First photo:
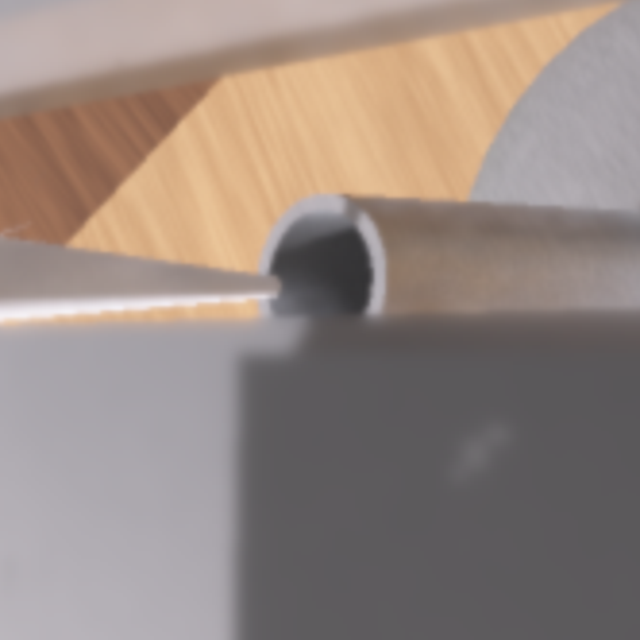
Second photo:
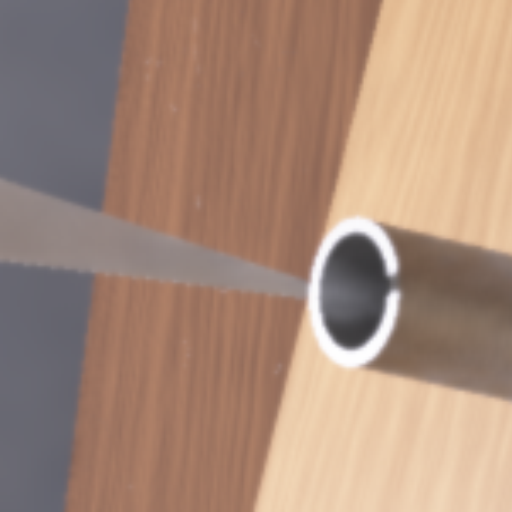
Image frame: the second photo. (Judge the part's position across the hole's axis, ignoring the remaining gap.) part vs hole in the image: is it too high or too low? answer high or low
low
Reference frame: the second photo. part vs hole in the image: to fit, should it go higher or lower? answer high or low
high
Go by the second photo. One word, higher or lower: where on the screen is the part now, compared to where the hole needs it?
lower
